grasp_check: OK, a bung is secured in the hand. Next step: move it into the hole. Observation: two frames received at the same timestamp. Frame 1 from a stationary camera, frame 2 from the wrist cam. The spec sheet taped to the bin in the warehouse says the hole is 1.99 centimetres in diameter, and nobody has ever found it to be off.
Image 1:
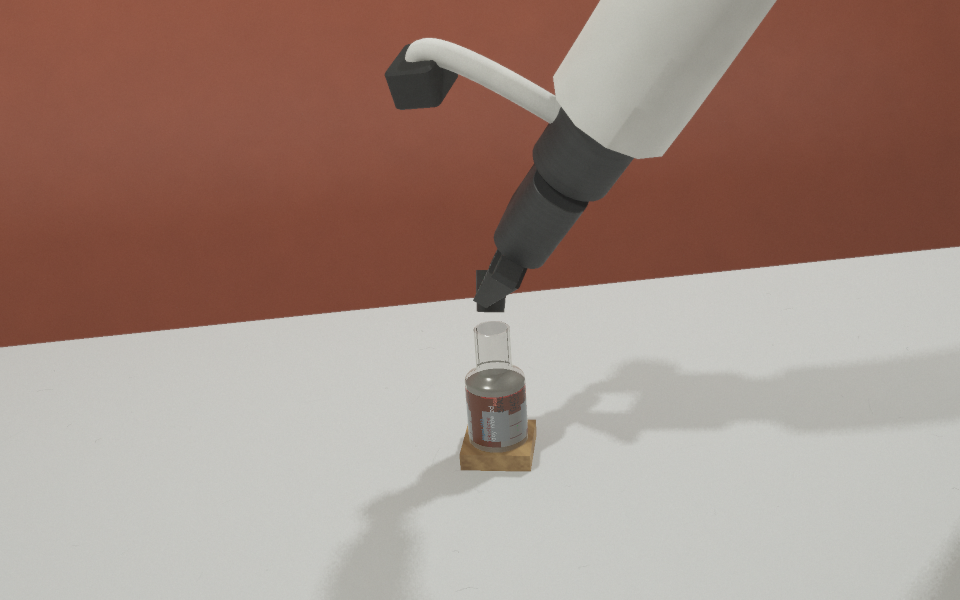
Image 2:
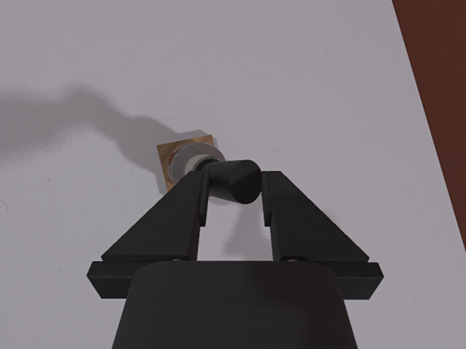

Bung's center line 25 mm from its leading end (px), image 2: (245, 181)
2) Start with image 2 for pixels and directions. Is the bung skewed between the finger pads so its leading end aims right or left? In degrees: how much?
Left, 40 deg
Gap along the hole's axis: 12.1 mm
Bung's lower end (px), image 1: (490, 311)
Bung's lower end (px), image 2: (213, 179)
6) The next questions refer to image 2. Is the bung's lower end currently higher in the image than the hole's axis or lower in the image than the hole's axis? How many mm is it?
Lower, 0.4 mm
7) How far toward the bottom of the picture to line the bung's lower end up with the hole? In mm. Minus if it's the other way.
-0.4
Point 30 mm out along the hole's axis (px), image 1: (488, 285)
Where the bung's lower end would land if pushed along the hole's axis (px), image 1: (491, 329)
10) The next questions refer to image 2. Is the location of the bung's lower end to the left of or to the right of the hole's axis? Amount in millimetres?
Left, 1.4 mm
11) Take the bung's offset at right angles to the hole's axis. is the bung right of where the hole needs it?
no
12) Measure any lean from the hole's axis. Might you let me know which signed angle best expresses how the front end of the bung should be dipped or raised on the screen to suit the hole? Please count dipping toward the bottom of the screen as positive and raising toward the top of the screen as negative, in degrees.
-2°
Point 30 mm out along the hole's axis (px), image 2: (224, 182)
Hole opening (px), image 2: (211, 176)
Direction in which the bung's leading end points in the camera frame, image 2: [-0.64, -0.04, 0.77]
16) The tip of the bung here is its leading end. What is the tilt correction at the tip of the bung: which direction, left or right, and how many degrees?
Right, 23°
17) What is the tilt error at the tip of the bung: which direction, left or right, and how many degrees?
Left, 23°
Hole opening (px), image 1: (491, 328)
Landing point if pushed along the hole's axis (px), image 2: (208, 176)
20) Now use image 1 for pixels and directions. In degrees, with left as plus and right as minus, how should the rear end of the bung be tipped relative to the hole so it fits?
+6°
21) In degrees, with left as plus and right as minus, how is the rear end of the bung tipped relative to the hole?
-6°
